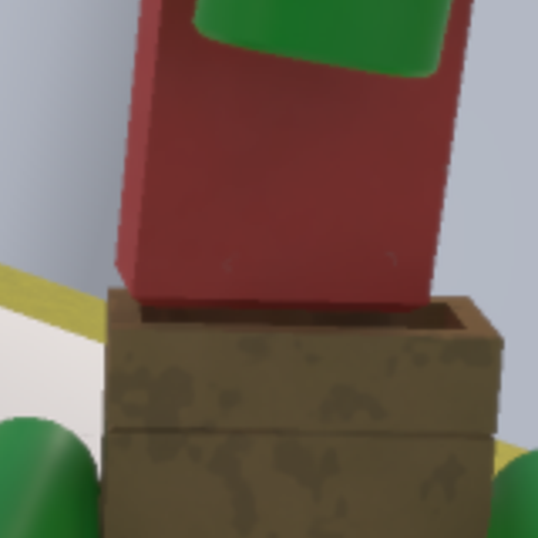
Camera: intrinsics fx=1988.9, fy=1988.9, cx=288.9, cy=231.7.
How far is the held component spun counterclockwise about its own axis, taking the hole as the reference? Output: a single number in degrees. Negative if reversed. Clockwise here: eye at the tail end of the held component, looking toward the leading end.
9

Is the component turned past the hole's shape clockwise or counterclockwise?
counterclockwise

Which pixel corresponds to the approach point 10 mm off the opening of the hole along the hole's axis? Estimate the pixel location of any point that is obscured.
[308, 157]

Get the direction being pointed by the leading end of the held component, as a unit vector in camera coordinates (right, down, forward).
[-0.12, 0.95, 0.29]

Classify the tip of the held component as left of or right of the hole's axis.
left

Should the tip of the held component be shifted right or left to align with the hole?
right

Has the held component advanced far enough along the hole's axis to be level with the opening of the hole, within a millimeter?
yes

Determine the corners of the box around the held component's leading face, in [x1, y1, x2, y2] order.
[130, 284, 408, 312]

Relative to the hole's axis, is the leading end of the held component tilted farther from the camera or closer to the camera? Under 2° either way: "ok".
farther

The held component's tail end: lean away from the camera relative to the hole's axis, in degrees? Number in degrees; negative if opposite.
-5

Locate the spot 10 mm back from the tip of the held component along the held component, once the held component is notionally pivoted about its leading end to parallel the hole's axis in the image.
[278, 143]

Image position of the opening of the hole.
[299, 311]

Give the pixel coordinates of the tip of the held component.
[270, 298]

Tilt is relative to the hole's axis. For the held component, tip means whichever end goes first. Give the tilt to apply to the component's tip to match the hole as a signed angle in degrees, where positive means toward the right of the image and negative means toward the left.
+4°
